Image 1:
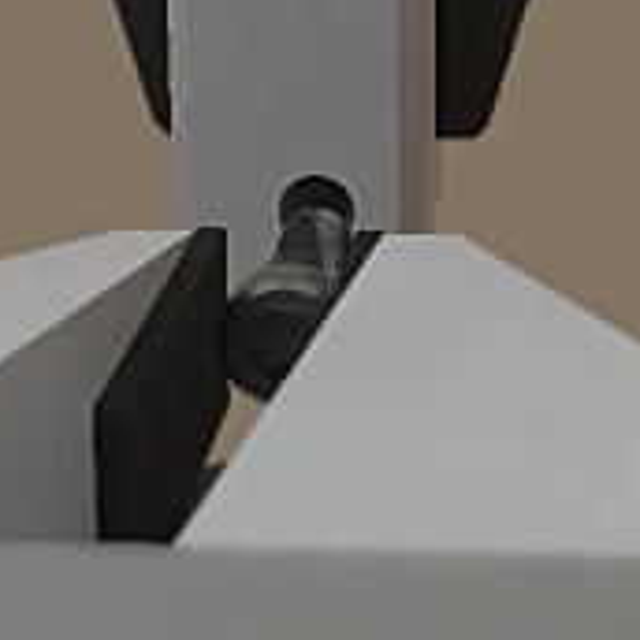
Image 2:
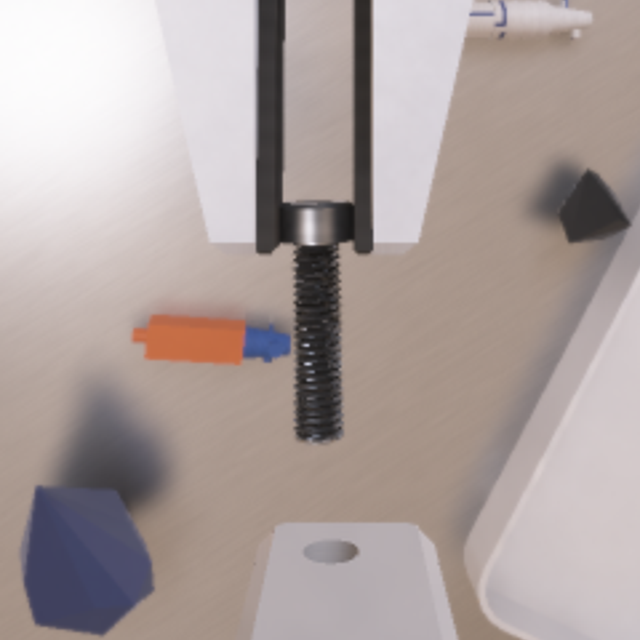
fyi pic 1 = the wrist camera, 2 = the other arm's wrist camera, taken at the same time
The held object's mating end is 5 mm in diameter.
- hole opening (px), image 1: [316, 212]
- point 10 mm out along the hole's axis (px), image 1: [301, 254]
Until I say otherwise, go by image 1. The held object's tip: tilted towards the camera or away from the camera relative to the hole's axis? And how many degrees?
away, 2°
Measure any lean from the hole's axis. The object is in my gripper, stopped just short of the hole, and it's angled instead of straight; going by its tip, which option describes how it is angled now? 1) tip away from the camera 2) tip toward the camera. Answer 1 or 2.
1
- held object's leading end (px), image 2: [319, 436]
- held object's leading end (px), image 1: [317, 242]
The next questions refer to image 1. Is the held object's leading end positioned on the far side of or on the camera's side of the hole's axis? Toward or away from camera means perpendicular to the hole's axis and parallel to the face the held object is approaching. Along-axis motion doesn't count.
camera's side
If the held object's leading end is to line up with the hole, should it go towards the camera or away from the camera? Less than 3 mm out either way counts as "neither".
neither
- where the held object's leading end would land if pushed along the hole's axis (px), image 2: [318, 555]
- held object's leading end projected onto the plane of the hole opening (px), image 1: [332, 198]
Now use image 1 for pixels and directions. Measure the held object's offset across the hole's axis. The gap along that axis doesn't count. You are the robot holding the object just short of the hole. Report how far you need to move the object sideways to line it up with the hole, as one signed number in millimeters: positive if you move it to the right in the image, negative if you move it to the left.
-0.8 mm
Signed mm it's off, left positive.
-0.8 mm
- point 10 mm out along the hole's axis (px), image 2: [331, 441]
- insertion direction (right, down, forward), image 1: [0.05, -0.23, 0.97]
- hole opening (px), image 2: [331, 551]
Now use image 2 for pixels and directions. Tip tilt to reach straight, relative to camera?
2° toward the camera.
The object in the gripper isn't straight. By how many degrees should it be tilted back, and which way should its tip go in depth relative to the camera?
2°, tip toward the camera
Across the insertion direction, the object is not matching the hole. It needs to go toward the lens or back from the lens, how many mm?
Back from the lens, 1.0 mm.
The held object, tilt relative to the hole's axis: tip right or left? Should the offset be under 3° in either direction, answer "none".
none
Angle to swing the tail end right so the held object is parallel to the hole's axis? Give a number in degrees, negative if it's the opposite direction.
1
